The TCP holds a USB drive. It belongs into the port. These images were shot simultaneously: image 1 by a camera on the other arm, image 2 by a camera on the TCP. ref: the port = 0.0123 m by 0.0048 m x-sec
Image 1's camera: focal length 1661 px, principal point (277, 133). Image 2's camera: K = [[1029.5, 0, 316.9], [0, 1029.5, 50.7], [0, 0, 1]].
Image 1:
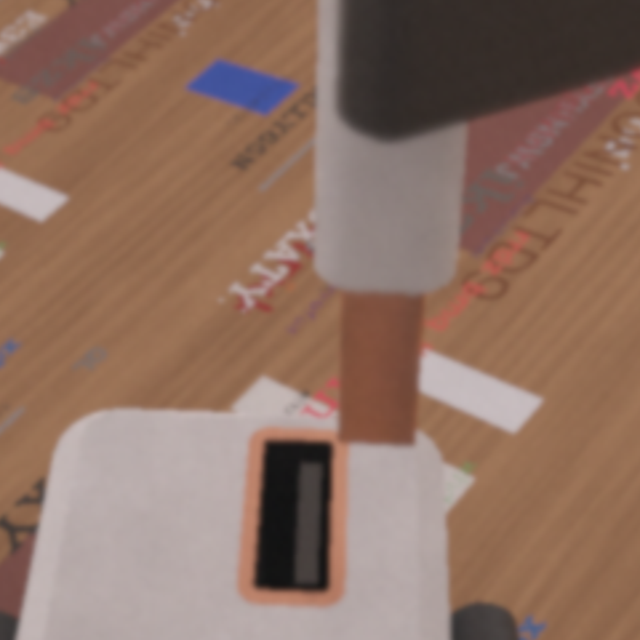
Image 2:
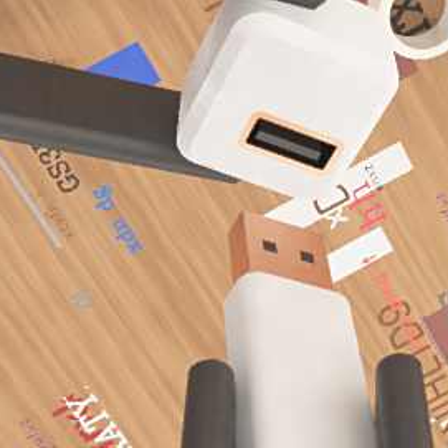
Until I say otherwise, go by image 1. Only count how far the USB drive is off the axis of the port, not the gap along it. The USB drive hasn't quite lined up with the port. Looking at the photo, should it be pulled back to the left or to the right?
It should be pulled back to the left.

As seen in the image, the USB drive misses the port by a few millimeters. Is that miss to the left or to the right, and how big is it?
To the right, 5 mm

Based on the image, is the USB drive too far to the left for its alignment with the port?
No

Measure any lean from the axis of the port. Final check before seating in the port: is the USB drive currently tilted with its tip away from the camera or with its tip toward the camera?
It is tilted with its tip 6° toward the camera.

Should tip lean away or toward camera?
away
